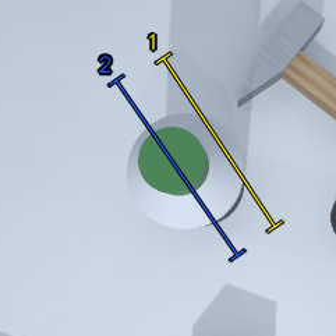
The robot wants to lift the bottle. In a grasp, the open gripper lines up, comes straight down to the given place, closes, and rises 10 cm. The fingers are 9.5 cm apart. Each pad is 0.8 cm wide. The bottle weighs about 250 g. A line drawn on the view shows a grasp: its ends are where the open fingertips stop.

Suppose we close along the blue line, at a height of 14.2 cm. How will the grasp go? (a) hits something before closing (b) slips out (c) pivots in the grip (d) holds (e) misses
d
